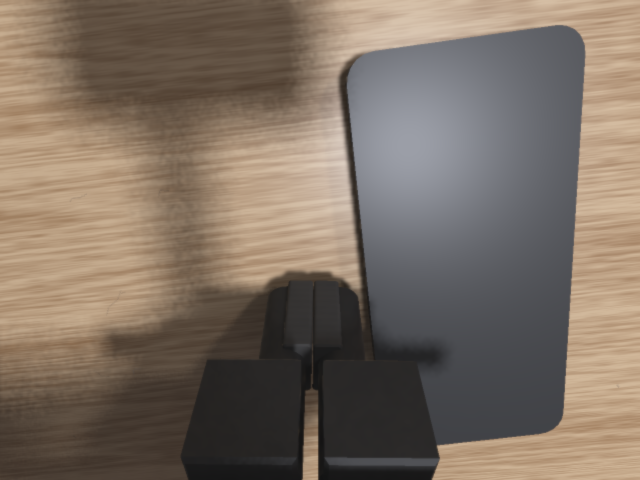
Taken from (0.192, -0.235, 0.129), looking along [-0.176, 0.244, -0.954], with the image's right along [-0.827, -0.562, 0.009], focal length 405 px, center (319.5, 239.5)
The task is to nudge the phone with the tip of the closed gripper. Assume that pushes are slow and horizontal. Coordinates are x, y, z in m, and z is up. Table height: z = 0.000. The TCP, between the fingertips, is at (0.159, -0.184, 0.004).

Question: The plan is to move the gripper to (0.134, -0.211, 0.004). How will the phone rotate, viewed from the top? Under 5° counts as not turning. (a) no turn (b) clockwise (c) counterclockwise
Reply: a

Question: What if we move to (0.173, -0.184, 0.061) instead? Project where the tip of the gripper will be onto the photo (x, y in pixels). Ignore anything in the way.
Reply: (252, 395)

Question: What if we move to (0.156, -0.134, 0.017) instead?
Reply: (238, 435)
